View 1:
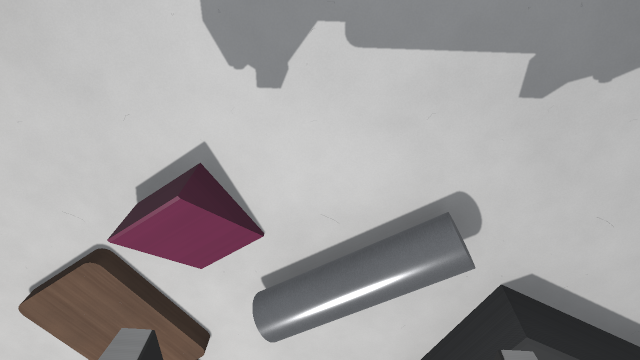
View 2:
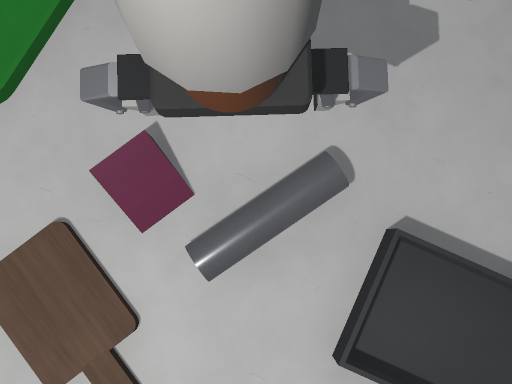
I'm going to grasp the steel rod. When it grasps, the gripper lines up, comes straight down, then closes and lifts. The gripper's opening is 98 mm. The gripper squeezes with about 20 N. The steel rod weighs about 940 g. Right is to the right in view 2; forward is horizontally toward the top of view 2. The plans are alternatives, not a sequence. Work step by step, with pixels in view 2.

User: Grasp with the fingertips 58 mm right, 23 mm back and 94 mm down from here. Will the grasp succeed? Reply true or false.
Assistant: Open fingertips: [253, 157] and [377, 154]
Their height above the table: 25 mm
Way in: clear.
The fingers overlap it by 9 mm from their tips.
They meet a corner or a slope.
That's too steep for friction to hold.
Answer: false

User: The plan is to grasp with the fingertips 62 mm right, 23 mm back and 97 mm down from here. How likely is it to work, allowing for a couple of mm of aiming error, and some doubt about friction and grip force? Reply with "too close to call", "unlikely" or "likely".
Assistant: Open fingertips: [257, 159] and [381, 155]
Their height above the table: 21 mm
Way in: clear.
The fingers overlap it by 12 mm from their tips.
They meet a corner or a slope.
That's too steep for friction to hold.
Answer: unlikely
